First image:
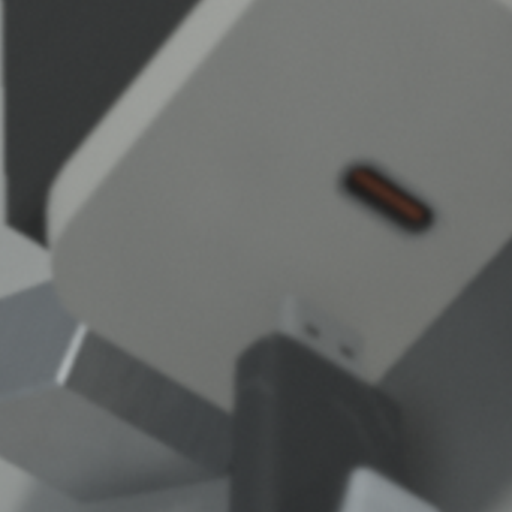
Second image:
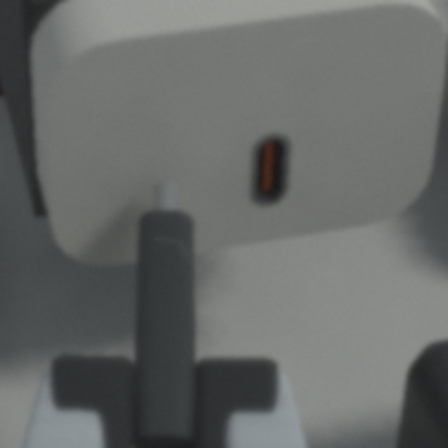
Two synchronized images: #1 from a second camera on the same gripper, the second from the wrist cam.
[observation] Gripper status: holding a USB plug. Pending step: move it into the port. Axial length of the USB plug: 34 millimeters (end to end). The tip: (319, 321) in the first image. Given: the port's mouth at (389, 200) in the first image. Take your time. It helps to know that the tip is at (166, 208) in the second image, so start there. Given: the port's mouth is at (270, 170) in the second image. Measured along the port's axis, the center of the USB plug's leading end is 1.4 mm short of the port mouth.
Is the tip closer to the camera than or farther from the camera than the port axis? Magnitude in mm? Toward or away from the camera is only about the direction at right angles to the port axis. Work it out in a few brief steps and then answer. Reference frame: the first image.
The first image: tip at (319, 321), port at (389, 200)
The second image: tip at (166, 208), port at (270, 170)
Let g be the gap along the axis, d the offset away from the first image's camera, and s the offset to the right in the first image
s ≈ -8.1 mm
In the first image it looks 7.4 mm out along the axis: 0.51 g + 0.86 d + 0.04 s = 7.4
In the second image it looks -11.3 mm across the axis (right is positive): -0.82 d + 0.57 s = -11.3
Solving: g = 1.4 mm, d = 8.2 mm
=> farther, 8.2 mm
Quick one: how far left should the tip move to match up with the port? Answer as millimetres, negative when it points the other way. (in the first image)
-8.1
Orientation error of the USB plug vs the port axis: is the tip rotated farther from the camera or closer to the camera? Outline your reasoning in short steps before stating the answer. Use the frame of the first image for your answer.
Tip at (319, 321)
10 mm back along its center line: (319, 411)
If it were straight, that would be at (337, 391)
The difference has a component of 16.2 px farther from the camera
At about 10.72 px/mm, that's 16.2 / 10.72 = 1.5 mm
Its tail end leans asin(1.5 / 10) = 9° that way, so its tip points closer to the camera
=> closer
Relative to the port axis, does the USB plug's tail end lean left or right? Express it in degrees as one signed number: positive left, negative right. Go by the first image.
+10
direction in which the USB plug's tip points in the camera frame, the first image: [0.02, -0.64, 0.77]
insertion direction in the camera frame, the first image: [-0.12, -0.48, 0.87]
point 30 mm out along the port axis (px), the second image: (360, 385)
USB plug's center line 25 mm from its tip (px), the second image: (164, 398)
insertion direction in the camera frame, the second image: [-0.21, -0.61, 0.76]
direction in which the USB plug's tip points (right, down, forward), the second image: [0.02, -0.64, 0.77]
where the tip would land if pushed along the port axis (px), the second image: (163, 199)
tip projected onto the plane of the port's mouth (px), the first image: (317, 312)
